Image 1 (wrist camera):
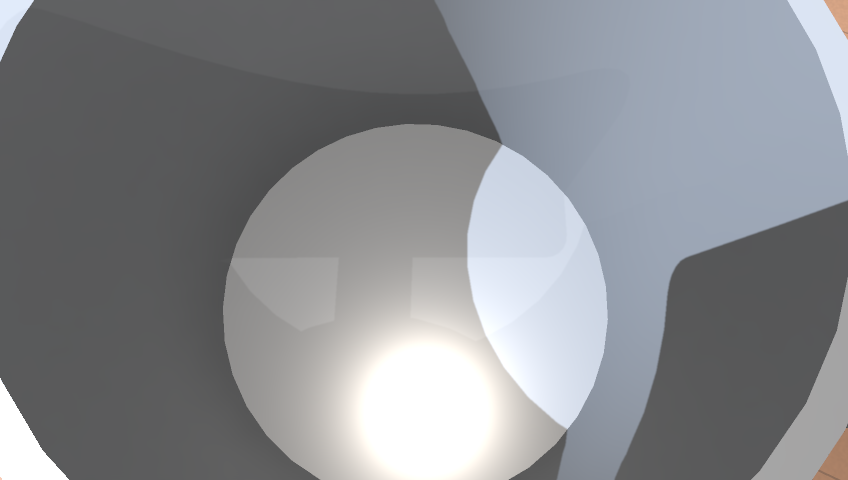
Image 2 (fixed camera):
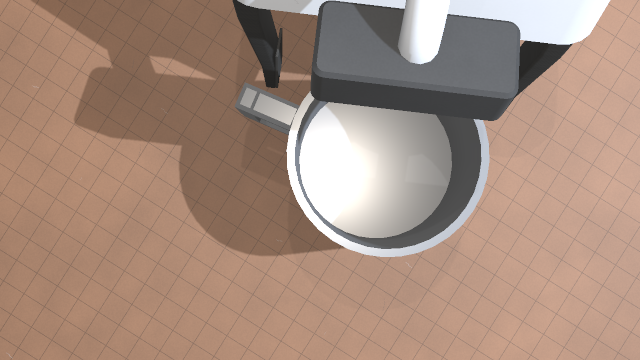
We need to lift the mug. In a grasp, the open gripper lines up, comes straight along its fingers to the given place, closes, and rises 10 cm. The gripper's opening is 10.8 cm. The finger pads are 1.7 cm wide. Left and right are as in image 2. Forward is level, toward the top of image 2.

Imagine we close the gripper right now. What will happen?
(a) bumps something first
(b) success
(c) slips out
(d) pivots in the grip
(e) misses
c
